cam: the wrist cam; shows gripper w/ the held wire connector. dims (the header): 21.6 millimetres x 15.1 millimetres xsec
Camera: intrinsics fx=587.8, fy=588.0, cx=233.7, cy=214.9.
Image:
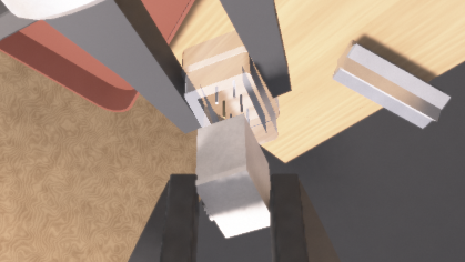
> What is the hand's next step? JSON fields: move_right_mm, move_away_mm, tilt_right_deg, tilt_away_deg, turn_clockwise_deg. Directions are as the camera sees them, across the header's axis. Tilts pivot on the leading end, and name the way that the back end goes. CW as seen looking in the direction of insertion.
{"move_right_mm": 0.0, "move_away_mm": -0.1, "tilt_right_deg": 0, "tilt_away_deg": 1, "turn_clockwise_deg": 0}
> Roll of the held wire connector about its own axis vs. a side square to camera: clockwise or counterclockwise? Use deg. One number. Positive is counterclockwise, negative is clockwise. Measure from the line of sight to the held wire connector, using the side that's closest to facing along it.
+21
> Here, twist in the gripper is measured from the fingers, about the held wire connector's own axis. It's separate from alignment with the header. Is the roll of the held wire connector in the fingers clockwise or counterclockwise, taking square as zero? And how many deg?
Counterclockwise, 22°
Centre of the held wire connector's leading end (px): (234, 146)
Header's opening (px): (233, 117)
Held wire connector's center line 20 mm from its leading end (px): (235, 193)
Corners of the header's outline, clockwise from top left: (197, 99), (242, 83), (266, 134), (224, 148)
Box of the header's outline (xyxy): [197, 83, 266, 148]
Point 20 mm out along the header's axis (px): (234, 160)
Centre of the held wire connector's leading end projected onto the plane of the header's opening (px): (232, 117)
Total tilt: 1°
